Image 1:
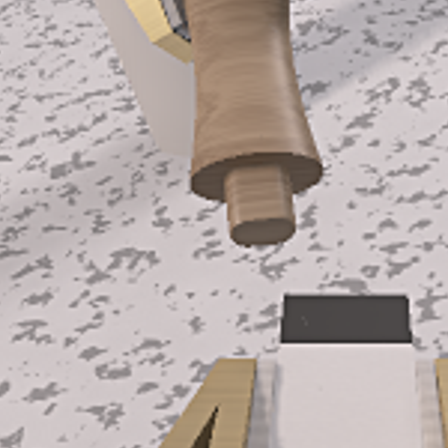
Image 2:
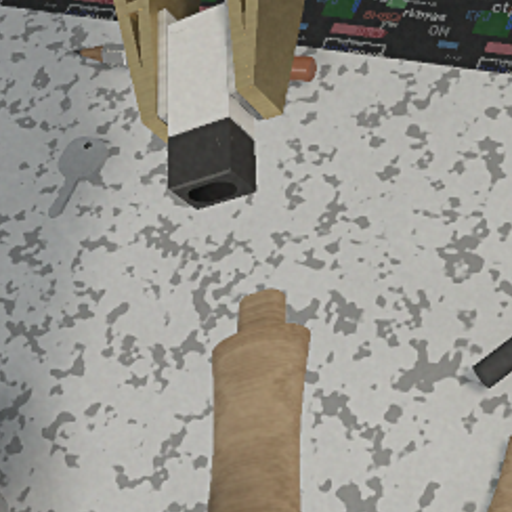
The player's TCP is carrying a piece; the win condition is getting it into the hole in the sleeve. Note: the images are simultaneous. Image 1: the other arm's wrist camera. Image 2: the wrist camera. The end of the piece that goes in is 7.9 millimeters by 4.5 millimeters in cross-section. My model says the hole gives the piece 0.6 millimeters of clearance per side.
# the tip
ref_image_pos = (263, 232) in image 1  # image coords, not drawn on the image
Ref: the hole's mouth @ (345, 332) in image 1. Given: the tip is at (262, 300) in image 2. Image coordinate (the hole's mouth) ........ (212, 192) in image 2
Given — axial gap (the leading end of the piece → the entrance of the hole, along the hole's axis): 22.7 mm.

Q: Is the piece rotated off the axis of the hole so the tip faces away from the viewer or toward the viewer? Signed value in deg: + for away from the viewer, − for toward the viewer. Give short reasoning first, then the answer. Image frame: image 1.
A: Tip at (263, 232)
30 mm back along its center line: (245, 74)
If it were straight, that would be at (275, 145)
The difference has a component of 74.2 px toward the viewer
At about 7.1 px/mm, that's 74.2 / 7.1 = 10.5 mm
Its tail end leans asin(10.5 / 30) = 20° that way, so its tip points away from the viewer
Answer: 20

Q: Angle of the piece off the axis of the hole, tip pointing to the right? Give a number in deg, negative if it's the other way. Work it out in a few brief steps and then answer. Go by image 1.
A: Tip at (263, 232)
30 mm back along its center line: (245, 74)
If it were straight, that would be at (275, 145)
The difference has a component of 33.4 px to the left
At about 7.49 px/mm, that's 33.4 / 7.49 = 4.5 mm
Its tail end leans asin(4.5 / 30) = 9° that way, so its tip points to the right
Answer: 9
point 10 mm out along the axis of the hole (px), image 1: (345, 289)
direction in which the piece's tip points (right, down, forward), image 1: [0.12, 0.63, -0.77]
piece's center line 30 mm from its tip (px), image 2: (255, 455)
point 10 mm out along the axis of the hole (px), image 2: (213, 245)
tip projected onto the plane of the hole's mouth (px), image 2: (258, 174)
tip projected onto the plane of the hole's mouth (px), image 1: (250, 322)
